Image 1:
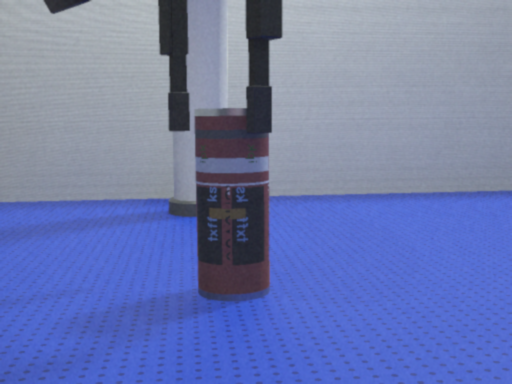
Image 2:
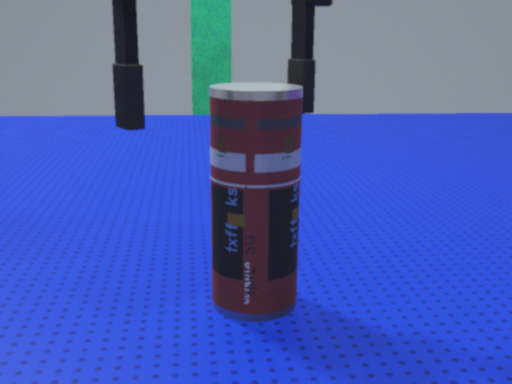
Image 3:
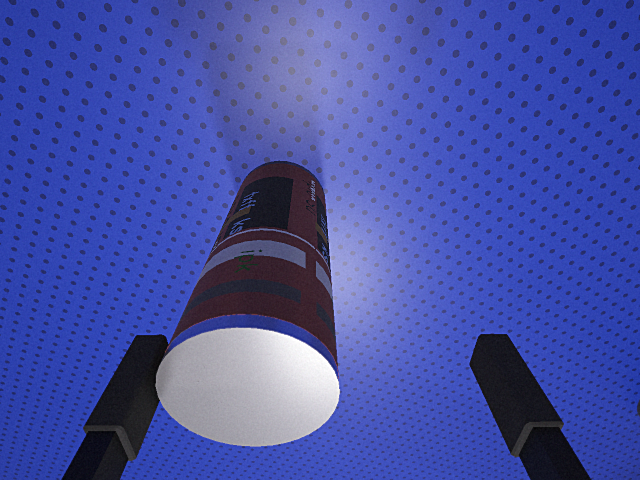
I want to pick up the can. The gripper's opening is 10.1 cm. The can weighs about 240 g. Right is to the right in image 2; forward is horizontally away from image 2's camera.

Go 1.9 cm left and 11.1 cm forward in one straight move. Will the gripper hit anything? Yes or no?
No
